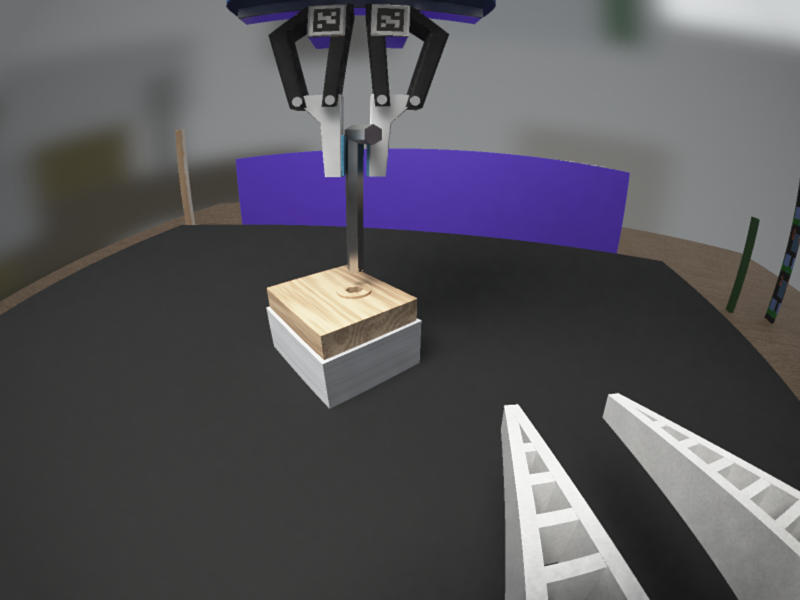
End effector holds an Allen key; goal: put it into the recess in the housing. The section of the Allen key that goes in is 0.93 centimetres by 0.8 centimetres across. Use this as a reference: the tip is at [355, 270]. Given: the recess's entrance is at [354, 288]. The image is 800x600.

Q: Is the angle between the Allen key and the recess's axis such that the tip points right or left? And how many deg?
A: Left, 1.4°
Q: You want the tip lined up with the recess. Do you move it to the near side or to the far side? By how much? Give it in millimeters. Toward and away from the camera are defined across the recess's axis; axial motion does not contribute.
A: Near side, 5.4 mm
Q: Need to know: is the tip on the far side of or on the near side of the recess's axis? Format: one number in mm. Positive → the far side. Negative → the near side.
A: +5.4
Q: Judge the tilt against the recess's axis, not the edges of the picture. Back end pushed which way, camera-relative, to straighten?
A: Away from the camera.
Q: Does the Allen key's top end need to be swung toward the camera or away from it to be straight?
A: The top end needs to be swung away from the camera.
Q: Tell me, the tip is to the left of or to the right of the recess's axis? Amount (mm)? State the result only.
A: Right, 1.5 mm
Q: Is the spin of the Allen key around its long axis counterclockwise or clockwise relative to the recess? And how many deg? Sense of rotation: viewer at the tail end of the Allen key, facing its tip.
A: Unclear from this view: probably between 40.0° clockwise and 12.0° clockwise. I'd look again from closer, or from another side.
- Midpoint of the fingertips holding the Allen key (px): [355, 174]
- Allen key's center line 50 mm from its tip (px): [354, 180]
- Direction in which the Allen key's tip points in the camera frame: [-0.03, 0.88, 0.47]
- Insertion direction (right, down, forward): [0.00, 0.90, 0.44]
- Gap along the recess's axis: 8.7 mm
